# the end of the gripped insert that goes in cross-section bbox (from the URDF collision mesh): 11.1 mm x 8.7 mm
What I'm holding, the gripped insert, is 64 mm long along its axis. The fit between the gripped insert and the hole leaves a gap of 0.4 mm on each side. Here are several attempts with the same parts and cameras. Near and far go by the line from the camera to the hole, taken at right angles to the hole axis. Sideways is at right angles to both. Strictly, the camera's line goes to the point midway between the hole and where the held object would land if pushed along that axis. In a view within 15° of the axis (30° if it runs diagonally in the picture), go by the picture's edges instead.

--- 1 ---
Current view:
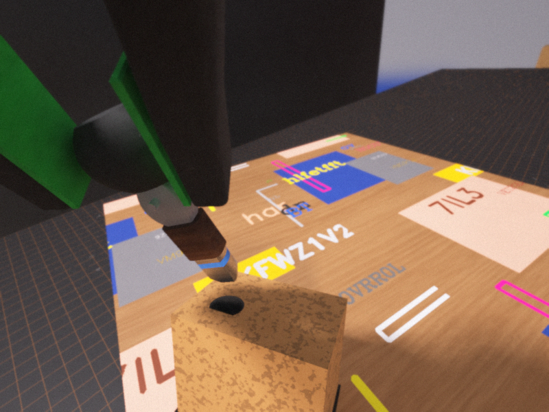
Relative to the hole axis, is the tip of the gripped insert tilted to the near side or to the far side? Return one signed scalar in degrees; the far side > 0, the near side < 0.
18

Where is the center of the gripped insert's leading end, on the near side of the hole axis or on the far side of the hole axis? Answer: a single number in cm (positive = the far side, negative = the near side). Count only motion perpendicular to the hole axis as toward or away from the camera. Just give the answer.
-0.12

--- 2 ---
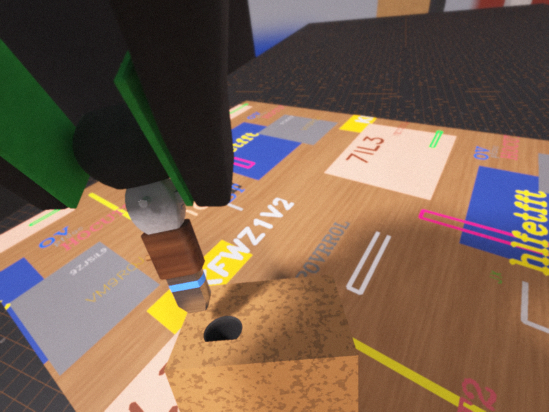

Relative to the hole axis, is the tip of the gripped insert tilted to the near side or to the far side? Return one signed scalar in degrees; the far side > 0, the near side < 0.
-3

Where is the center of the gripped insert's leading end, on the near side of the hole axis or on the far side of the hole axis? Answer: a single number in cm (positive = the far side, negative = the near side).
0.43

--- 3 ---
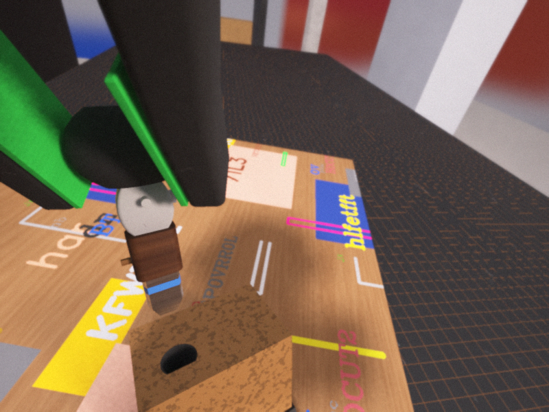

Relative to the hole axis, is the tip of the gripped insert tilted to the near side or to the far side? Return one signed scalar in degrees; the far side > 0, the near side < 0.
0

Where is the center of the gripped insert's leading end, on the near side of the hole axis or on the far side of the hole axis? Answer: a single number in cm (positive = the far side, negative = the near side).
-0.03

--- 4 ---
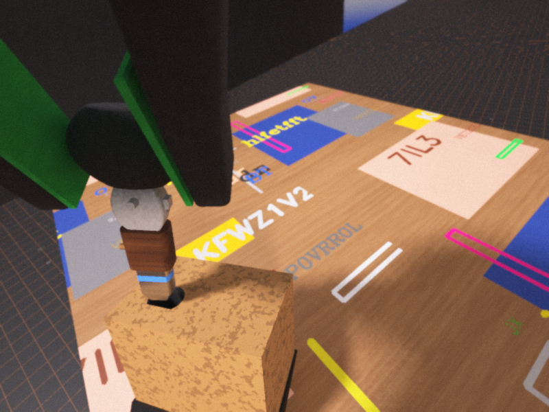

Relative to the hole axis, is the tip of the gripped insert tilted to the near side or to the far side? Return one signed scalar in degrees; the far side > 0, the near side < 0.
8

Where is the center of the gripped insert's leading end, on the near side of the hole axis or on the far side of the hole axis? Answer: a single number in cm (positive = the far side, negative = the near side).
-0.08

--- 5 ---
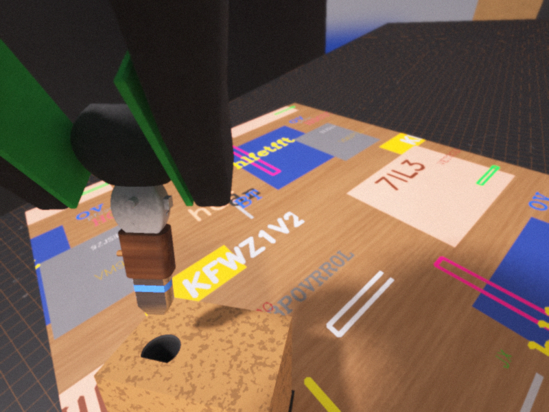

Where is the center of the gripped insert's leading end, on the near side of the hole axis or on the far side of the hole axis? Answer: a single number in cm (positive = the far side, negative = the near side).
0.16

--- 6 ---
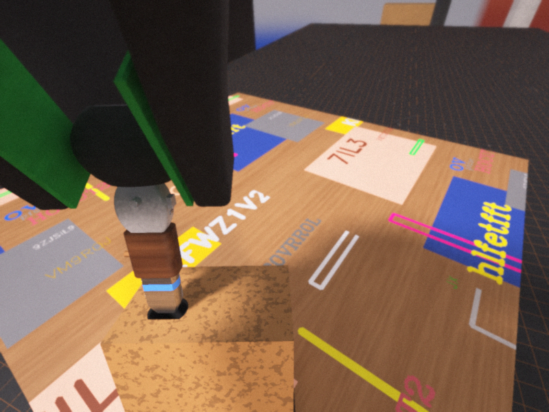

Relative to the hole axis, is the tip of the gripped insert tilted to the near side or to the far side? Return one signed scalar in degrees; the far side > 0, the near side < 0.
0

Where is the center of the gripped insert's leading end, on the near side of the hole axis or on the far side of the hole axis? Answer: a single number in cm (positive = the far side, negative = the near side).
0.00

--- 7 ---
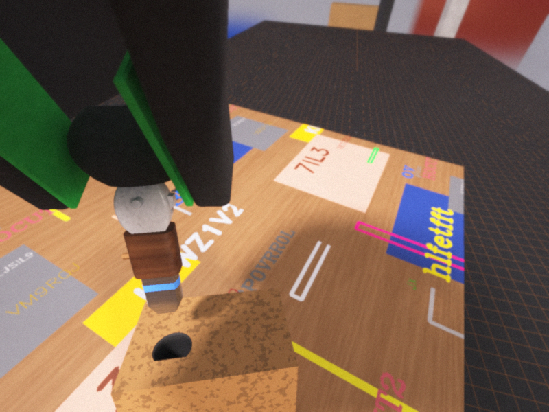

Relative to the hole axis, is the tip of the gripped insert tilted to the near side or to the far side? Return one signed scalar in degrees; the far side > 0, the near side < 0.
-2

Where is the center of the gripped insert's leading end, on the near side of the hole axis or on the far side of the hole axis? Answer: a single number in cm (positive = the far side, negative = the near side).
0.32

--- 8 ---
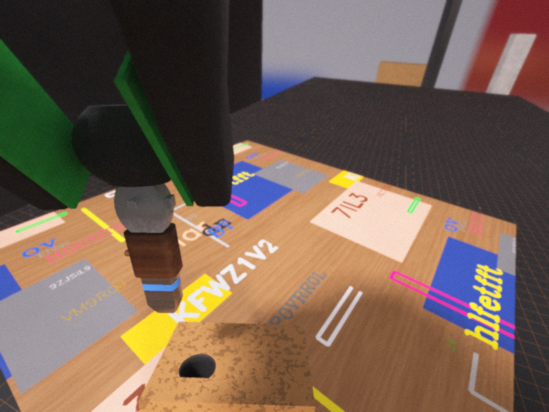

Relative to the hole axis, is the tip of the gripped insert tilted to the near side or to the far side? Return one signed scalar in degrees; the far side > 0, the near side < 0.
6
